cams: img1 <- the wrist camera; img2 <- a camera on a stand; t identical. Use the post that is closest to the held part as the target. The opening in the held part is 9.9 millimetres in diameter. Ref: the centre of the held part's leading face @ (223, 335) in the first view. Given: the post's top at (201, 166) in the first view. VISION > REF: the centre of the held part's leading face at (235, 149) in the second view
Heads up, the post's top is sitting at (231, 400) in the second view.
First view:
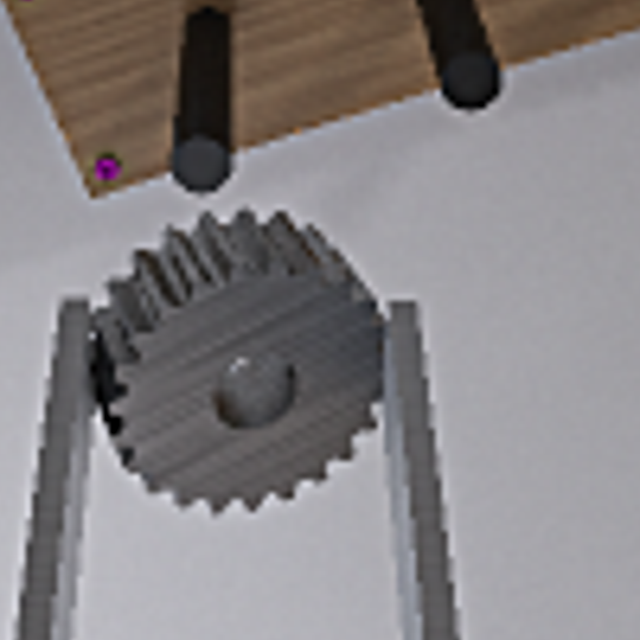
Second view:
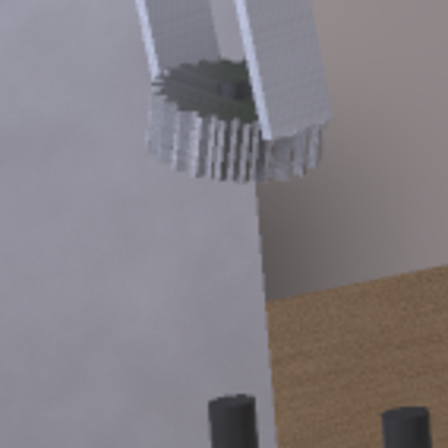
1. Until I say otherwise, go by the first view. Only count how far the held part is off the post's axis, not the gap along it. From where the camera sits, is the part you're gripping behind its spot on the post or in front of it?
In front

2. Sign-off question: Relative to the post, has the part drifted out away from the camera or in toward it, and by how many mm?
In toward the camera, 3 mm

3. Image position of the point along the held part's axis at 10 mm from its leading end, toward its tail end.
(249, 382)

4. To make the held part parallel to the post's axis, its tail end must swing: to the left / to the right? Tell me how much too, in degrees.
17° left

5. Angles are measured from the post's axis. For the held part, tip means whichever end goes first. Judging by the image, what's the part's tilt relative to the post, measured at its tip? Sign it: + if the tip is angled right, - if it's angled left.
-17°

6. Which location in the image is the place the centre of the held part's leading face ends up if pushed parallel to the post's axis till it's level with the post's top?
(227, 146)

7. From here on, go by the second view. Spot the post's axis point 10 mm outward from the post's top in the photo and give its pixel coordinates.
(227, 350)

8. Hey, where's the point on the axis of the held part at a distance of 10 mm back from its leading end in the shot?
(239, 101)

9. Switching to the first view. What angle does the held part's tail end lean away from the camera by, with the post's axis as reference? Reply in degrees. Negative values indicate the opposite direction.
-1

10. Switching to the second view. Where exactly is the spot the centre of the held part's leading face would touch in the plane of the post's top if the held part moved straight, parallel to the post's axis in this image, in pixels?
(256, 399)

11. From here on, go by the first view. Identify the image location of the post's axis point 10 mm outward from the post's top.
(199, 199)

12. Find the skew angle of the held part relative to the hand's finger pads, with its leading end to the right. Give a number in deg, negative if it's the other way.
-17

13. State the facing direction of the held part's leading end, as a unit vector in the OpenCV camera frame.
[-0.31, -0.50, 0.81]
